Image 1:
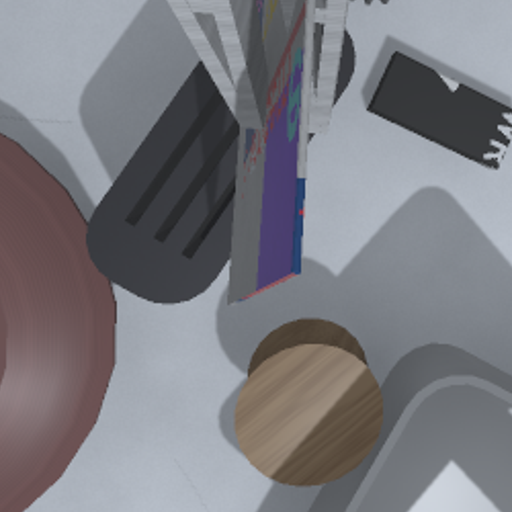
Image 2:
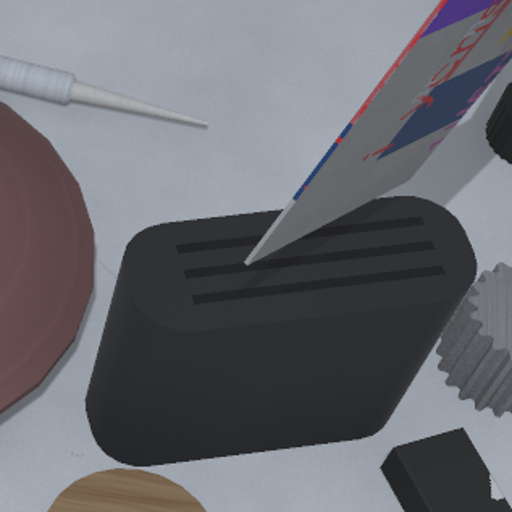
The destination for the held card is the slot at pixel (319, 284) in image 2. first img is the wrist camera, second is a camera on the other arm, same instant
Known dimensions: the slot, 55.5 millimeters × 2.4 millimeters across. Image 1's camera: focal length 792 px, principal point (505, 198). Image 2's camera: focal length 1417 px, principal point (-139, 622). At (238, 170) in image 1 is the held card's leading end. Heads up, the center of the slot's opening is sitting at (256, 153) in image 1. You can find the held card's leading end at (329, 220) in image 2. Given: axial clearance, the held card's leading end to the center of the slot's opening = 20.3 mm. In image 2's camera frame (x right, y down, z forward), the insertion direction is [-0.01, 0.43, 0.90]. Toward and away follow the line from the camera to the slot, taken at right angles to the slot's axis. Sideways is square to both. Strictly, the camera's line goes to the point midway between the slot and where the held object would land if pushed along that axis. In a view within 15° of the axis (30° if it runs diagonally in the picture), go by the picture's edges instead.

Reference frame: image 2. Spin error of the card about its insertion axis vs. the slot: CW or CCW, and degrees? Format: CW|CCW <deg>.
CCW 29
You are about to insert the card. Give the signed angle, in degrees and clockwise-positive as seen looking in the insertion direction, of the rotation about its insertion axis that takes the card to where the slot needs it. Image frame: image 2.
+29°
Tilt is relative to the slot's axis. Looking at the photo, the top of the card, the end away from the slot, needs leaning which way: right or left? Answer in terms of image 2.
left
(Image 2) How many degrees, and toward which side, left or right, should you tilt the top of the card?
13 degrees, left
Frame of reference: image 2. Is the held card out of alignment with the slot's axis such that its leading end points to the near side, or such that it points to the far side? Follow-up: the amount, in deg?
9 deg to the near side
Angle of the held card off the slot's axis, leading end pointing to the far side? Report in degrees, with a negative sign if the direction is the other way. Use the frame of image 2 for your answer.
-9
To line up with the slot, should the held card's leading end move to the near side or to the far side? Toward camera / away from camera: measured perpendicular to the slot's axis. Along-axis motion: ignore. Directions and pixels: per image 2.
Far side
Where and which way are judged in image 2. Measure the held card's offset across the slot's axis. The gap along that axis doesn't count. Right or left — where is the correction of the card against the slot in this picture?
Right
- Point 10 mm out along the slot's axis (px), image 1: (254, 153)
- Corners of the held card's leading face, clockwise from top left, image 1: (245, 48), (249, 49), (232, 298), (227, 298)
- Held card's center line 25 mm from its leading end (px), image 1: (251, 142)
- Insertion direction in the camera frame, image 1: [-0.25, -0.06, 0.97]
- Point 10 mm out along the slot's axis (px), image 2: (333, 253)
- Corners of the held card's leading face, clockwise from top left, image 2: (248, 260), (401, 180), (404, 183), (251, 263)
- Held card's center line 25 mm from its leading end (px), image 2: (404, 126)
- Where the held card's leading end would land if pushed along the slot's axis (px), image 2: (300, 285)
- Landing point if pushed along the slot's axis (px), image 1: (245, 167)
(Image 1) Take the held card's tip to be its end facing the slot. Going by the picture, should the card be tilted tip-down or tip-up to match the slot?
tip-up
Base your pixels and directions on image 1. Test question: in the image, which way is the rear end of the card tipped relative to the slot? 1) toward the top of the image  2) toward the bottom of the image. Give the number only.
1
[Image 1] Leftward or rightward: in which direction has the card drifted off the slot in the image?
Leftward
